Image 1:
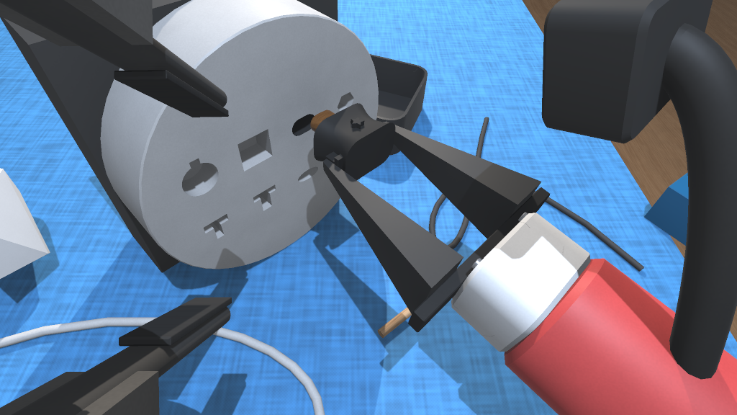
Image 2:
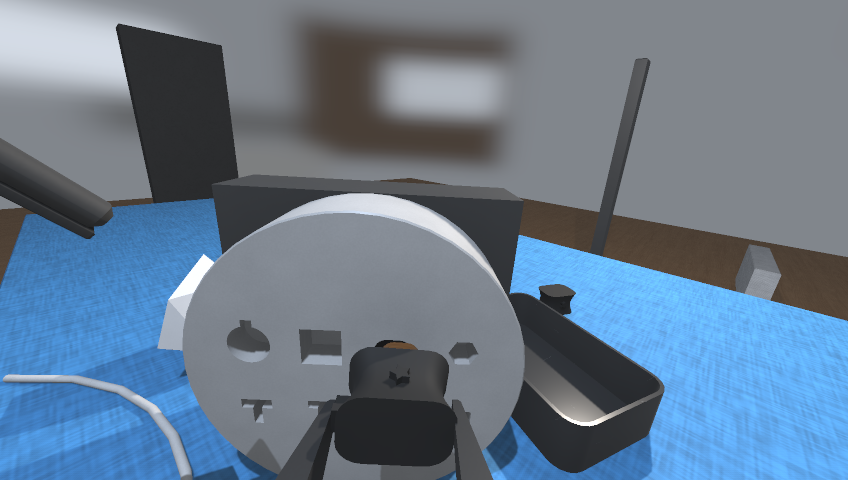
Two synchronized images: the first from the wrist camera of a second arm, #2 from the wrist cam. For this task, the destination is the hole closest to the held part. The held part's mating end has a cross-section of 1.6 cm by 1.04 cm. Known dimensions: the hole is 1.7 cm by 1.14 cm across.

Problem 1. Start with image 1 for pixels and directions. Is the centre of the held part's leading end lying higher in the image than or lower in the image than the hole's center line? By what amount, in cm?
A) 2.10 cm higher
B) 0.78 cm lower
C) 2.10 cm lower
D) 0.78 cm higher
D

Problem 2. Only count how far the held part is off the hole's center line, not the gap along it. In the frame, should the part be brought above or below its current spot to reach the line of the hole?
Below

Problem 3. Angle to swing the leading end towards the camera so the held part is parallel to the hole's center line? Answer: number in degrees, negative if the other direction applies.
-1

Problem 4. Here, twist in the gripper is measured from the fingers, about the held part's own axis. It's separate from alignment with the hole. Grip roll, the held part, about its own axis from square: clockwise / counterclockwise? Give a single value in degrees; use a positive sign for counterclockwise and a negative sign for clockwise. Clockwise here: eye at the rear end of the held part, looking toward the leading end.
-6

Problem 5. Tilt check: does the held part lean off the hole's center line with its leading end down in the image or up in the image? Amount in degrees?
down, 1°

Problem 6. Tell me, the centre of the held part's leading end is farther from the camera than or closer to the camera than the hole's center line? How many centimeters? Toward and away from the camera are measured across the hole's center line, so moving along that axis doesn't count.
closer, 0.34 cm

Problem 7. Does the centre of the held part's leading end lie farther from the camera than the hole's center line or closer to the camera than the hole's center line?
closer
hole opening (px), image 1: x=303, y=125
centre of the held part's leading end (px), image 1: x=320, y=119
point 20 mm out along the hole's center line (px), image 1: x=326, y=141
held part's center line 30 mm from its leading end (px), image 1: x=359, y=145
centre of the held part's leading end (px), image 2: x=400, y=352
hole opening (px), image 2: x=392, y=350
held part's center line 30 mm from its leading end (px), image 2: x=396, y=411
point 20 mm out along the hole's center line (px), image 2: x=388, y=382
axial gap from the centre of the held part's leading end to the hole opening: 1.07 cm
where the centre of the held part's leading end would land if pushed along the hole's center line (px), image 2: x=401, y=337
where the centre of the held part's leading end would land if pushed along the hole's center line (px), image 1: x=308, y=111

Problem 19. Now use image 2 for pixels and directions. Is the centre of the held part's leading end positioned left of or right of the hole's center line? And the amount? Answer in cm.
right, 0.34 cm

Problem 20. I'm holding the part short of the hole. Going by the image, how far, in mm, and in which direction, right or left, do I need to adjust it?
3.4 mm, left
